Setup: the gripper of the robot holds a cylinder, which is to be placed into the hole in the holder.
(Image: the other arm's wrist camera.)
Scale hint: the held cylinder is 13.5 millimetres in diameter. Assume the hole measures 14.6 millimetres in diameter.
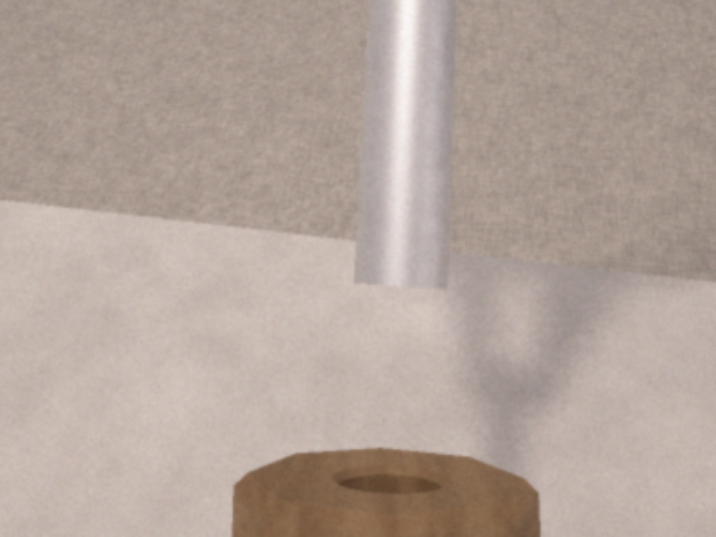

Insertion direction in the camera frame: [-0.01, 0.98, -0.20]
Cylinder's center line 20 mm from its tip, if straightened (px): (399, 148)
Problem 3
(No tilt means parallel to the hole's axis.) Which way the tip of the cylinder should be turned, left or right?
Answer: It should be turned to the right.
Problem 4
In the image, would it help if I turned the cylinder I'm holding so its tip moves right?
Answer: Yes
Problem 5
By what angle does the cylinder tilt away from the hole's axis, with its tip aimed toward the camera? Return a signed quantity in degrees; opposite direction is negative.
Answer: 0
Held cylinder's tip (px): (400, 286)
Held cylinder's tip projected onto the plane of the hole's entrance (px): (402, 487)
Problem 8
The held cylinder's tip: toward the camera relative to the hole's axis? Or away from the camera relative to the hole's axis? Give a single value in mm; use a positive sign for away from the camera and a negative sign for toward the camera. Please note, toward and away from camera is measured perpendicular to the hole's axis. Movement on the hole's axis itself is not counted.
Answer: -4.8
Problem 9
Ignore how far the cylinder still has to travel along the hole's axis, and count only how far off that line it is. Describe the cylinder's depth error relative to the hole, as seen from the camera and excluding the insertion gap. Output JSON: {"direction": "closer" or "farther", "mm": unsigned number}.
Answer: {"direction": "closer", "mm": 4.8}
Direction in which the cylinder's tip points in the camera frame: [-0.06, 0.98, -0.19]
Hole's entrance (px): (390, 478)
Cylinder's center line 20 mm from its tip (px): (406, 148)
